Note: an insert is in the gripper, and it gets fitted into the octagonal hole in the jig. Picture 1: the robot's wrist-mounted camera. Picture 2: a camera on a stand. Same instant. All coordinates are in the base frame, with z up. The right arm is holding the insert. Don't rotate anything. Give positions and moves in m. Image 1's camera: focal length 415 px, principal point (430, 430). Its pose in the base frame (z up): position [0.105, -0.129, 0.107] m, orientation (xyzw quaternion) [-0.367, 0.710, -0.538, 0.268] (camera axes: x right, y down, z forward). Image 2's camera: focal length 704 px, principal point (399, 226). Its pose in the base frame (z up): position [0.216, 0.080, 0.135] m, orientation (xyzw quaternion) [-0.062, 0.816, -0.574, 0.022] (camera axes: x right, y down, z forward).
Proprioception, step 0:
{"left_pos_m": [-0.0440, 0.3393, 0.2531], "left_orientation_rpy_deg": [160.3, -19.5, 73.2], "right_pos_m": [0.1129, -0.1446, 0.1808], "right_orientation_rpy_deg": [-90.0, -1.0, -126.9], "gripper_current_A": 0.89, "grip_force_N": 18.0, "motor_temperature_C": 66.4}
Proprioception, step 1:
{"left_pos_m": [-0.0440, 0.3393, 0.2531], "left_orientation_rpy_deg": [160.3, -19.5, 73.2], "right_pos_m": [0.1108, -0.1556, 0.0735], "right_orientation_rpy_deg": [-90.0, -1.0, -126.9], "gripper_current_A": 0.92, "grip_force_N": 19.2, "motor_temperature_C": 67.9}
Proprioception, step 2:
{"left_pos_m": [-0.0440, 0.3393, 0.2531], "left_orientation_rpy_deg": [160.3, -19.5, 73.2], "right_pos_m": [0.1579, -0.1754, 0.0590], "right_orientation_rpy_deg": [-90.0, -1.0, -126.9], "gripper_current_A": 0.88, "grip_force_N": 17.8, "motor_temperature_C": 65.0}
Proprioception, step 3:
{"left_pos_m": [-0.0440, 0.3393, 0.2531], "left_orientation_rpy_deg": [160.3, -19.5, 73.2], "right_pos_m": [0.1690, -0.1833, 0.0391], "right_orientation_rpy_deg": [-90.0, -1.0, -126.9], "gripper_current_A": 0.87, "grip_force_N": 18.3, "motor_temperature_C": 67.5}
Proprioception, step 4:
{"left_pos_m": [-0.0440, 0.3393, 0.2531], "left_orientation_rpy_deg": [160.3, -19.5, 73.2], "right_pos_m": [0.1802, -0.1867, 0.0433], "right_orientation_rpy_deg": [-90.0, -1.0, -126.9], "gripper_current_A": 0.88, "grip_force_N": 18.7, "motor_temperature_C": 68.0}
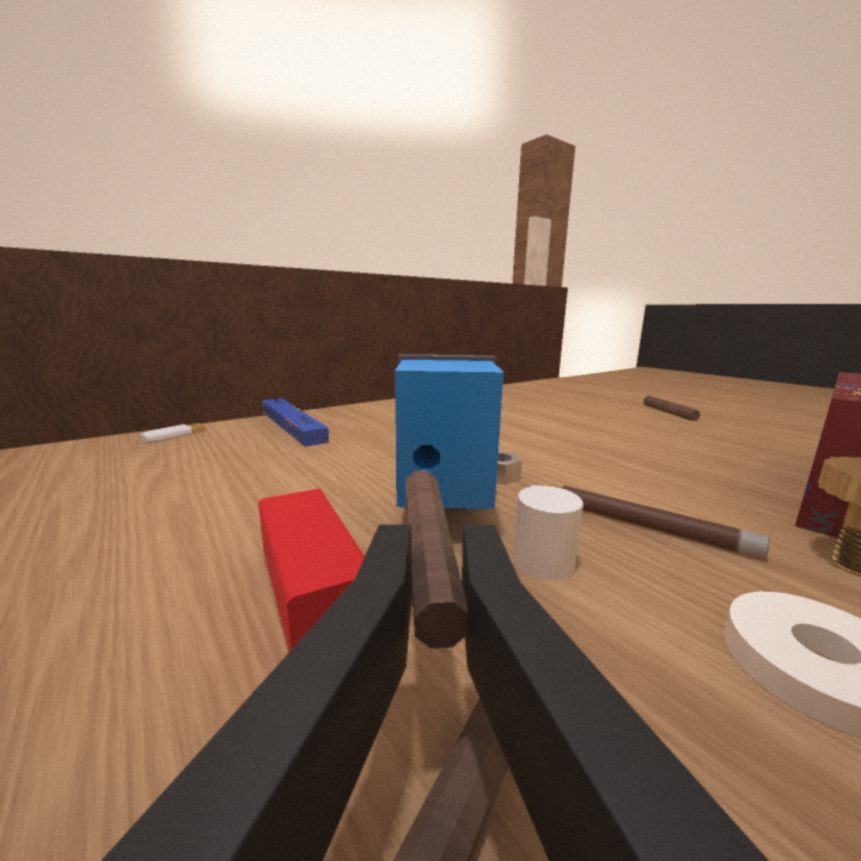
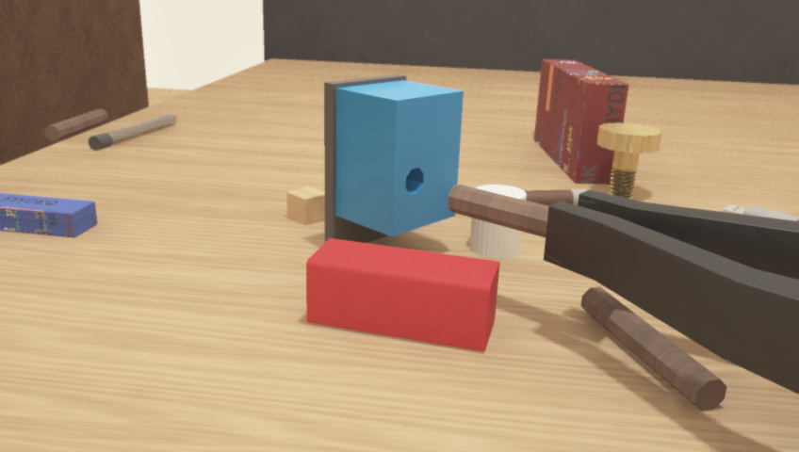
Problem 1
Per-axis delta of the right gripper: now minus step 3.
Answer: [0.0112, -0.0034, 0.0042]
